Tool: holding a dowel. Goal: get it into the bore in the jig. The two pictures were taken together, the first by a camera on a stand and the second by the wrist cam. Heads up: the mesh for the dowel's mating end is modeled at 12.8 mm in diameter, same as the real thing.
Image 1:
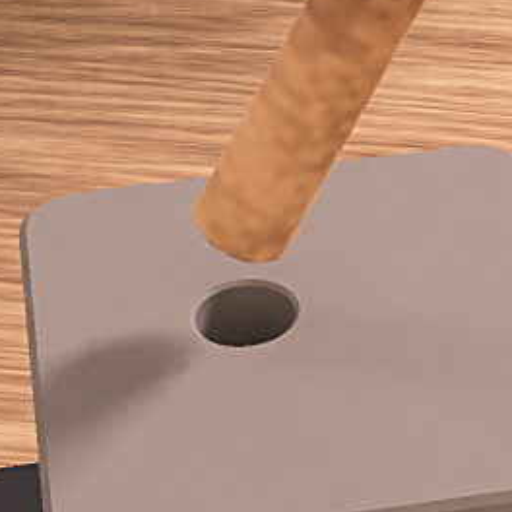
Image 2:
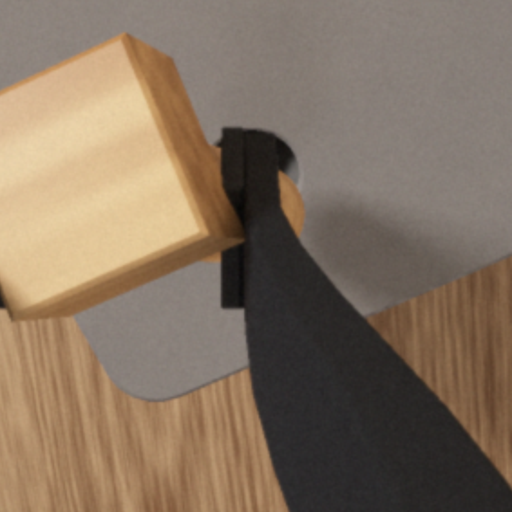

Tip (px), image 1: (235, 236)
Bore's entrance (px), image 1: (244, 312)
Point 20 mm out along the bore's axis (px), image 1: (231, 190)
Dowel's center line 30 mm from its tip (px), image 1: (337, 52)
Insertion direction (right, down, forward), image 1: [-0.04, 0.79, 0.61]
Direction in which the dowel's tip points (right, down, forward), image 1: [-0.51, 0.77, 0.40]
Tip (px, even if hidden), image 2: (257, 214)
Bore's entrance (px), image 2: (251, 176)
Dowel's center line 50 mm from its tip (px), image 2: (156, 194)
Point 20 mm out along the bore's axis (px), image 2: (258, 238)
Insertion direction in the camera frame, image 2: [-0.03, -0.39, 0.92]
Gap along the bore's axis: 13 mm
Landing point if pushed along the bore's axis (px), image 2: (252, 176)
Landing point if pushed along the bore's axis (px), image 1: (243, 313)
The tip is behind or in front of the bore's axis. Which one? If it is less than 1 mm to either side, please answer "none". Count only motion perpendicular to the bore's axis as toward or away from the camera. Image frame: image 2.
none
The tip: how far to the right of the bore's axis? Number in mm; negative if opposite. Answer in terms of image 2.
0
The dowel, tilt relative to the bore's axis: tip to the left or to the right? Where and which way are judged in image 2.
Right
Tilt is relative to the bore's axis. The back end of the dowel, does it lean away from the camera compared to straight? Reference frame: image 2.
No
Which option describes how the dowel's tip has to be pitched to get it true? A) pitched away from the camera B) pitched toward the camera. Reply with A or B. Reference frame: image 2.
B
